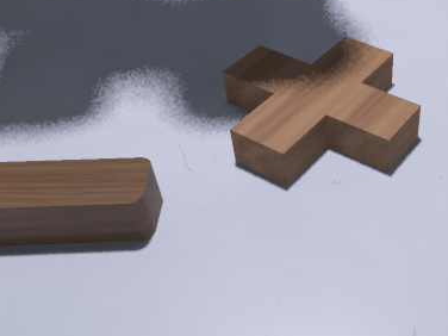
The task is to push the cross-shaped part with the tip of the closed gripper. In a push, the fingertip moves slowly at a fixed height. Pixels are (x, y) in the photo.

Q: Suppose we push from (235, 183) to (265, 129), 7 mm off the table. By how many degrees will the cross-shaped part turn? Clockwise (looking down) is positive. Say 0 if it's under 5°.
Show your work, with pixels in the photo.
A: In the photo, it goes mostly up.
The center of mass is at (319, 103).
The push's line passes left of the center of mass.
Pushing up, left of the center of mass, turns it clockwise.
Answer: 15
